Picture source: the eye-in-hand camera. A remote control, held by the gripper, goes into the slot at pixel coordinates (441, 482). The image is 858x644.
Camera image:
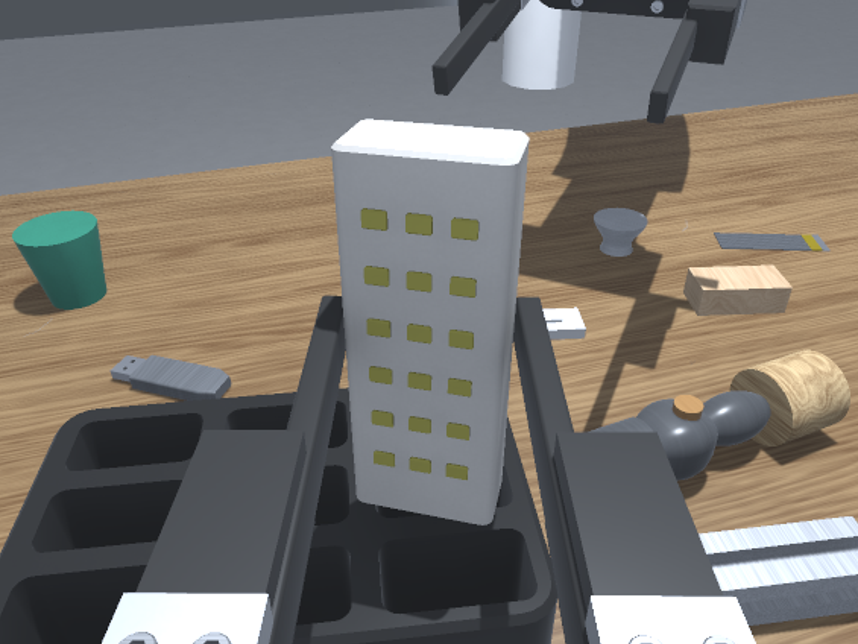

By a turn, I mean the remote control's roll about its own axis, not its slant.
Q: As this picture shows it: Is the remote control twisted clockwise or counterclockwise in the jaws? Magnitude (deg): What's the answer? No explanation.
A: Clockwise, 14°
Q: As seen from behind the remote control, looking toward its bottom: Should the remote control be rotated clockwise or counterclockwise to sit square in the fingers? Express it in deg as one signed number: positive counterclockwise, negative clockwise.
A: 14
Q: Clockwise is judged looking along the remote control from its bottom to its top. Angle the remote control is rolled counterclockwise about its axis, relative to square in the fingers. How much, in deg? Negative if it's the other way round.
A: 14
